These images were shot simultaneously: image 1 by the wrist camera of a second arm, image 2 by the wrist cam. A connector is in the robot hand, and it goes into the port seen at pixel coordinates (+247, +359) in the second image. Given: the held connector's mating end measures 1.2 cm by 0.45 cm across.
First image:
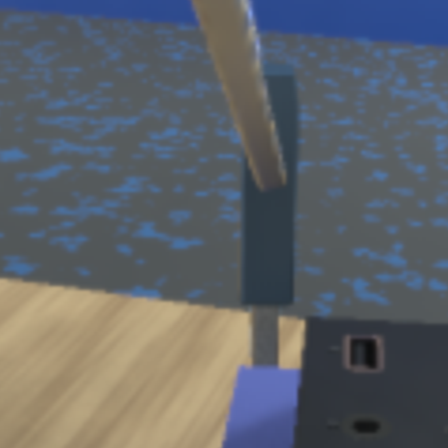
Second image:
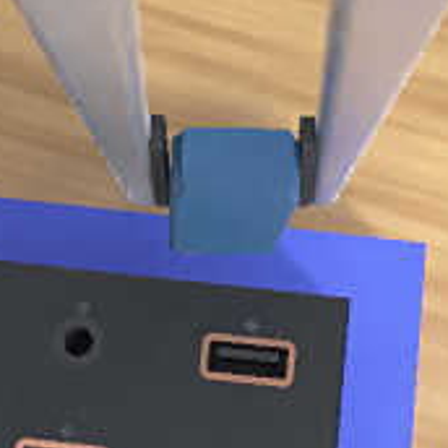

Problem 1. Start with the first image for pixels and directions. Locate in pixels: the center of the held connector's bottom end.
(263, 354)
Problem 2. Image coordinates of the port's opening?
(364, 352)
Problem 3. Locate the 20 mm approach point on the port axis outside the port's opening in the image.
(371, 251)
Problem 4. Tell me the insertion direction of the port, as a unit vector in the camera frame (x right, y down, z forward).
[-0.08, 0.92, 0.39]
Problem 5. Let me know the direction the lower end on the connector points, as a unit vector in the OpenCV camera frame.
[-0.06, 0.94, 0.34]
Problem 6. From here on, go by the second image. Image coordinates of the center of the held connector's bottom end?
(218, 240)
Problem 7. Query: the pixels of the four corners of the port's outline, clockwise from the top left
(209, 339), (289, 348), (286, 380), (206, 371)
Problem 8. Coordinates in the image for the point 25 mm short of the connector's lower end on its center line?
(227, 205)
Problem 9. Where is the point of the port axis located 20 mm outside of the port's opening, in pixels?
(249, 346)
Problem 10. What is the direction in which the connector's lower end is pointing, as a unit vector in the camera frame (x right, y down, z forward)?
[-0.07, 0.24, 0.97]
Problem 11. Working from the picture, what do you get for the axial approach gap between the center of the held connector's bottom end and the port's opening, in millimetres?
1.8
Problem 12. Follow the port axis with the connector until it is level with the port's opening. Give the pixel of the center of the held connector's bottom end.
(218, 242)
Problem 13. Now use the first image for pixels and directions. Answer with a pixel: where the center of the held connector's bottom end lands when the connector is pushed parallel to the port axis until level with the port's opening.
(263, 363)
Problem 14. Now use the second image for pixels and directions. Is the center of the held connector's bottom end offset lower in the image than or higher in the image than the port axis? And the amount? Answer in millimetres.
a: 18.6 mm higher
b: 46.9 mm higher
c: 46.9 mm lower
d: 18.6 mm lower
a
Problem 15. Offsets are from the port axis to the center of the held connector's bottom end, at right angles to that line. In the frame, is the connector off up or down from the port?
up
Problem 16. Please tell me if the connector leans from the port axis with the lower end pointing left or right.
Left
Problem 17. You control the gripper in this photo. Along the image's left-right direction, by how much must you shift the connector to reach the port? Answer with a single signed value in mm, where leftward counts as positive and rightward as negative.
-4.6 mm
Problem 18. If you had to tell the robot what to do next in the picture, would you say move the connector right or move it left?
I'd say move it right.
